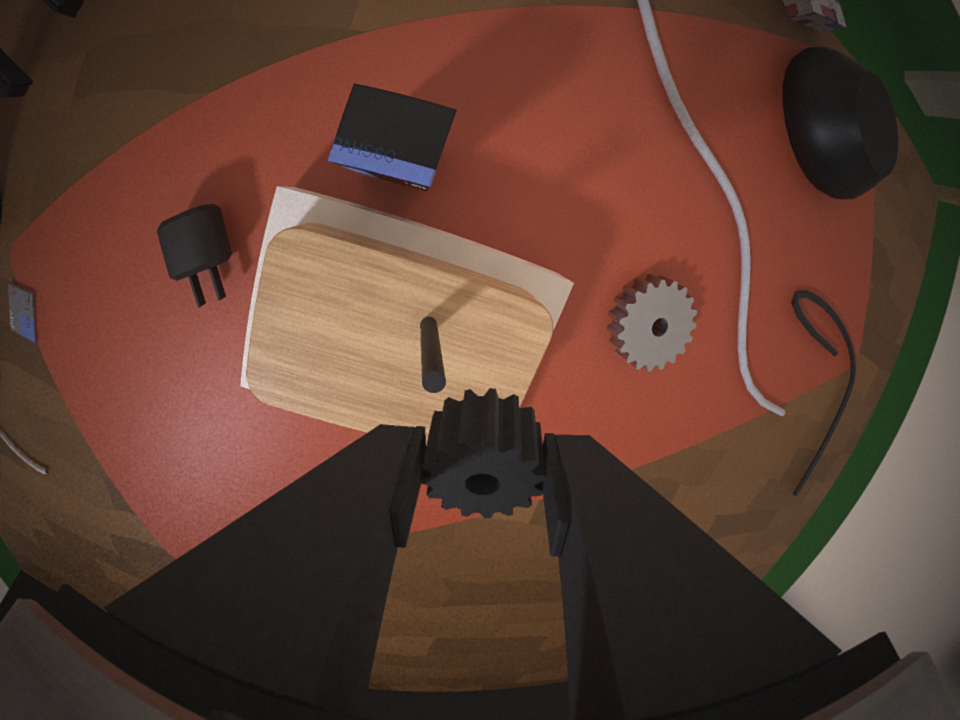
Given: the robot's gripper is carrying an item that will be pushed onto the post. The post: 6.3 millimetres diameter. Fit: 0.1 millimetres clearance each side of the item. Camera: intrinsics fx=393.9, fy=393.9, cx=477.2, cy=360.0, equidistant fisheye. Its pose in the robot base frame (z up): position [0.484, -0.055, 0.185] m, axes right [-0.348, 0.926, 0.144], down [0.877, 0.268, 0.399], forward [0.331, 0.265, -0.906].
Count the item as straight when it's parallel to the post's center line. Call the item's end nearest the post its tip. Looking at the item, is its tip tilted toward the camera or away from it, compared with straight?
toward
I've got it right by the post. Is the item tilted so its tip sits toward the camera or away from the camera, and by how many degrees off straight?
Tip toward the camera, 9°
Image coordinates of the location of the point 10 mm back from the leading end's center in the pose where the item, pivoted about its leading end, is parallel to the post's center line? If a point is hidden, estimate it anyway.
[493, 460]
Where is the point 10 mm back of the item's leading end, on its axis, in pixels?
[483, 467]
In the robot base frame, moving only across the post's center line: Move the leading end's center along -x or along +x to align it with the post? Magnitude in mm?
2.8 mm +x
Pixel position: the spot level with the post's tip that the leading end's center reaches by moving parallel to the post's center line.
[471, 382]
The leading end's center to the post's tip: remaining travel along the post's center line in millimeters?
23.1 mm
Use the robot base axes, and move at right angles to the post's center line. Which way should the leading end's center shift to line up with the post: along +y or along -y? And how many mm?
9.3 mm -y
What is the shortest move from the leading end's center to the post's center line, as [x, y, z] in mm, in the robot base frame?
[2.8, -9.3, 0.0]
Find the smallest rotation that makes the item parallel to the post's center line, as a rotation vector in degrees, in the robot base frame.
[-7, -14, 0]
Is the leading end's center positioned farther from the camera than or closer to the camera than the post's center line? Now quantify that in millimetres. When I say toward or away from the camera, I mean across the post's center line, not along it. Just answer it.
2.0 mm farther
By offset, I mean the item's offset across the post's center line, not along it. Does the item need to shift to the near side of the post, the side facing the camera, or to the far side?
near
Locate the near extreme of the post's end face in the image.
[431, 371]
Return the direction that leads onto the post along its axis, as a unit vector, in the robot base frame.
[0.00, 0.00, -1.00]
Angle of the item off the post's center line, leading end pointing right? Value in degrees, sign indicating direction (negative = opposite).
12
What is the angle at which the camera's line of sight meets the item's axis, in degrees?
44
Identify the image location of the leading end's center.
[485, 431]
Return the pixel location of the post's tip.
[434, 382]
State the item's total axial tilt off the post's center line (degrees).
15
